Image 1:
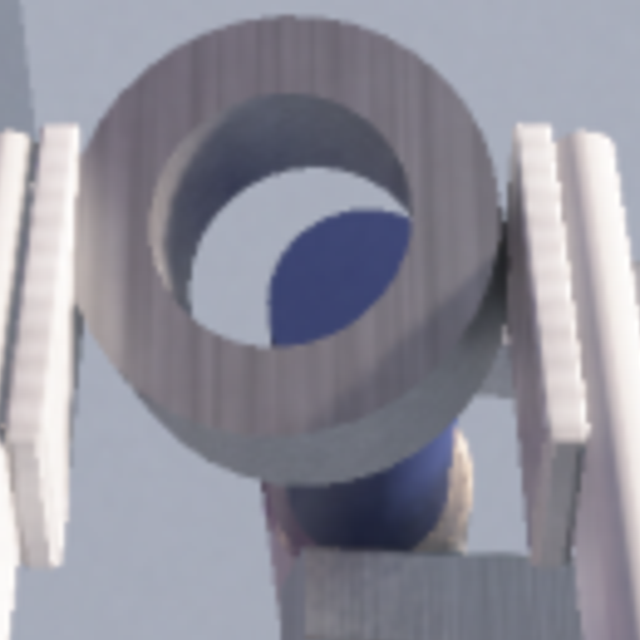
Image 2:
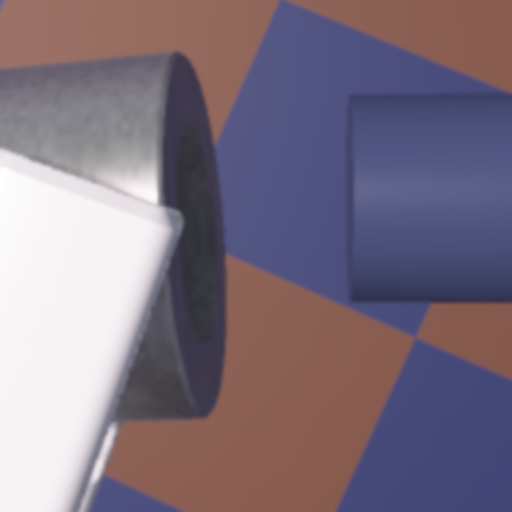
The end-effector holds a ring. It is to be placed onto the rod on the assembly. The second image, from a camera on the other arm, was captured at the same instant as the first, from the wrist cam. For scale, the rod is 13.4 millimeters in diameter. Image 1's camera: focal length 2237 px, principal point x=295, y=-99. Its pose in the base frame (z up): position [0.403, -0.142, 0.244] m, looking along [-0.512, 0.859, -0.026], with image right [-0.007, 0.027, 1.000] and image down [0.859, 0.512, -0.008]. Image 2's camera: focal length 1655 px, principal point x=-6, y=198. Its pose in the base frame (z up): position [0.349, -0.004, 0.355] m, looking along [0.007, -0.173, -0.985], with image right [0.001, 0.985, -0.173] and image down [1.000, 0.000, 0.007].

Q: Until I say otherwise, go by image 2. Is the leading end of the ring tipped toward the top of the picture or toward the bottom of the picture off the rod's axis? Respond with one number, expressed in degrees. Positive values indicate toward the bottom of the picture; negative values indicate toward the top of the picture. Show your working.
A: Leading end at x=197, y=233
10 mm back along its center line: x=55, y=243
If it were straight, that would be at x=51, y=233
The difference has a component of 10.3 px toward the bottom of the picture
At about 14.38 px/mm, that's 10.3 / 14.38 = 0.7 mm
Its back end leans asin(0.7 / 10) = 4° that way, so its leading end points toward the top of the picture
Final answer: -4

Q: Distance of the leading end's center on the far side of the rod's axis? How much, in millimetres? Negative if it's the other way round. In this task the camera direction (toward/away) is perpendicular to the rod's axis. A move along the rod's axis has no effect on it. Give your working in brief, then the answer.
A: Image 2: leading end at x=197, y=233, rod at x=349, y=198
Image 1: leading end at x=309, y=283, rod at x=367, y=302
Let g be the gap along the axis, d the offset away from image 2's camera, and s the offset downward in image 2
s ≈ 2.4 mm
In image 2 it looks 10.1 mm out along the axis: 1.0 g + 0.04 d = 10.1
In image 1 it looks -3.6 mm across the axis (right is positive): -1.0 d + 0.03 s = -3.6
Solving: g = 10.0 mm, d = 3.7 mm
Final answer: +3.7

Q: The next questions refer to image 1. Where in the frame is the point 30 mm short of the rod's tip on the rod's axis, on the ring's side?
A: x=368, y=107

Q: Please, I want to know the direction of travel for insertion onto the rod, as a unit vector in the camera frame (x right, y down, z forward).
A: [0.03, 0.51, 0.86]

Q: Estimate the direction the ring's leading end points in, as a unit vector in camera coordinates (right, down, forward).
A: [0.14, 0.44, 0.89]

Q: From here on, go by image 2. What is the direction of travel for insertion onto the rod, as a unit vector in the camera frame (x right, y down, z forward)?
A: [0.98, 0.00, -0.17]

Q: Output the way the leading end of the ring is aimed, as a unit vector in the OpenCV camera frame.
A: [0.96, -0.07, -0.28]

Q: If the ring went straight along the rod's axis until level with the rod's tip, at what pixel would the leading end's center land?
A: x=347, y=234

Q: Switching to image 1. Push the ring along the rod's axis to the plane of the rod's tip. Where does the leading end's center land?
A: x=312, y=338
